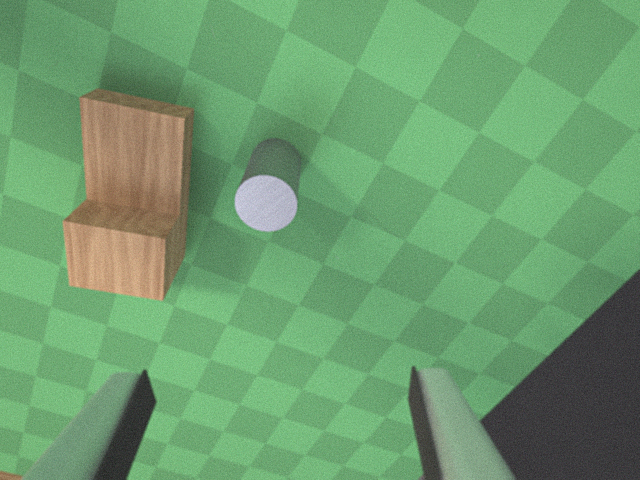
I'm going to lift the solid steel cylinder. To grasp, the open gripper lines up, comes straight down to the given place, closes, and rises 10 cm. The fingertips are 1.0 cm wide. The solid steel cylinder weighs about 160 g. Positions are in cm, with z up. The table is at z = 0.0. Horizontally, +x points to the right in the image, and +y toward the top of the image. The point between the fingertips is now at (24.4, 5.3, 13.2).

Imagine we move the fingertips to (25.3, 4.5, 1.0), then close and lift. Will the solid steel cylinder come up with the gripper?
No
